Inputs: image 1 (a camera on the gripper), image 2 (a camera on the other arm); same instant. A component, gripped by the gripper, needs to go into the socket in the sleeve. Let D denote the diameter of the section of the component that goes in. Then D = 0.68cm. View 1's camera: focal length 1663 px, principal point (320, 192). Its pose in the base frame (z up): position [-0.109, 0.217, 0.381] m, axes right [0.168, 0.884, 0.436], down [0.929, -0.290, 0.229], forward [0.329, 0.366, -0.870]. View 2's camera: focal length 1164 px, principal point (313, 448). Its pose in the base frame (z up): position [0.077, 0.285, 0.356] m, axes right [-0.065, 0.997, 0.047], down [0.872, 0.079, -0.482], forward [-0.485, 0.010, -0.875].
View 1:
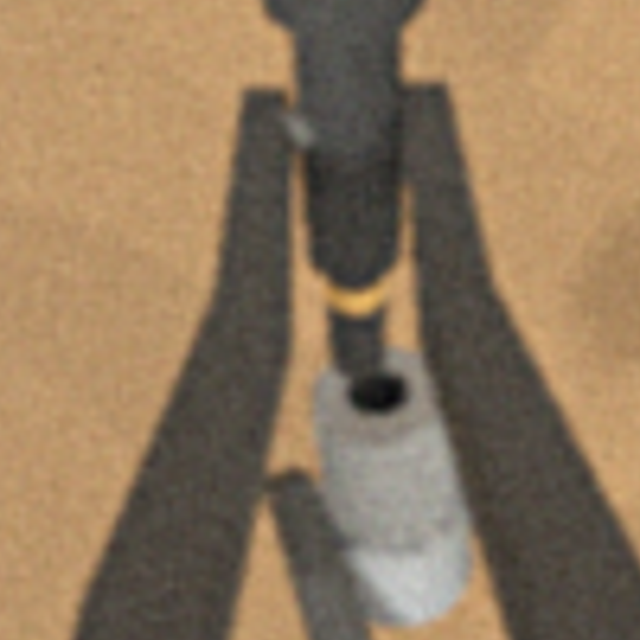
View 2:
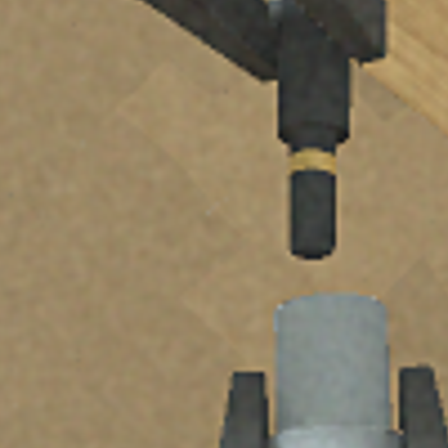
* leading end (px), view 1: (358, 361)
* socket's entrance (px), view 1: (378, 392)
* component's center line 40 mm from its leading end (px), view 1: (347, 81)
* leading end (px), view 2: (311, 254)
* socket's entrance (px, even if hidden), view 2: (330, 308)
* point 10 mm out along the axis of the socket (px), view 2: (328, 241)
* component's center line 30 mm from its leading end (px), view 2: (314, 53)
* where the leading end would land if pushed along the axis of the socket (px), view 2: (313, 306)
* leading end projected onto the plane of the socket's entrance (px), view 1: (364, 408)
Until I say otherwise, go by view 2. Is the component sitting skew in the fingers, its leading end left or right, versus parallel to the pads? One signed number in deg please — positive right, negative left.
0.0
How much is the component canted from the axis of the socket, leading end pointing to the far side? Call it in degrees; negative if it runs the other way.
+3.1
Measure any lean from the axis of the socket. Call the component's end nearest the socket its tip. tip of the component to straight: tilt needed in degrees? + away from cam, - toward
-3.1°
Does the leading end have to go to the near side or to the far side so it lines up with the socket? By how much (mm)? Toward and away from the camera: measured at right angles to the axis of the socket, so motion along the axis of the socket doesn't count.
far side, 1.3 mm
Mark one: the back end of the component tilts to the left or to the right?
right
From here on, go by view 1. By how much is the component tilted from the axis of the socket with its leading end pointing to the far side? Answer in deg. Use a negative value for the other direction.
+2.0
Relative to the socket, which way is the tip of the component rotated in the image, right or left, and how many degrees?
Left, 3.4 degrees
